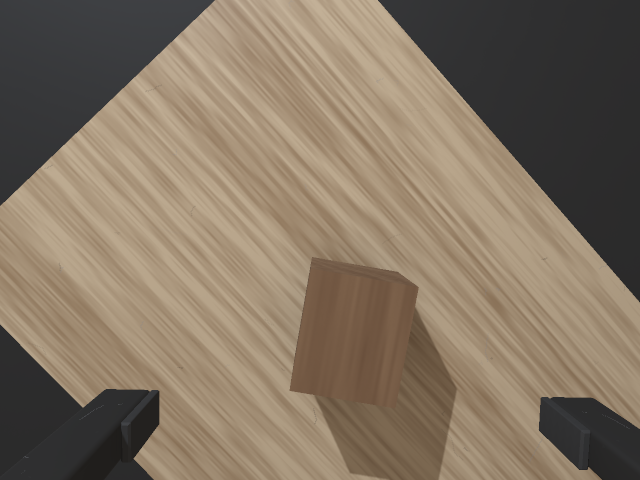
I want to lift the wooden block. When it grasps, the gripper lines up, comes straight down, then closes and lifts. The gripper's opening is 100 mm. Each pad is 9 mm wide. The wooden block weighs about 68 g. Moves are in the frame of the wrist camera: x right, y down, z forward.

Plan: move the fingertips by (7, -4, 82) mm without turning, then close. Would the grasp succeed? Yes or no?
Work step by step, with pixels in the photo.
Open fingertips: (244, 324) and (457, 328)
Their height above the table: 29 mm
Way in: clear.
The fingers overlap it by 16 mm from their tips.
Width at the pads: 48 mm
Once gripped, the pads press on it about 10° from head-on.
Weight: about 68 g
Center of mass: (349, 324), 1 mm horizontally from the middle of where it's gripped
The pads can hold that.
Answer: Yes
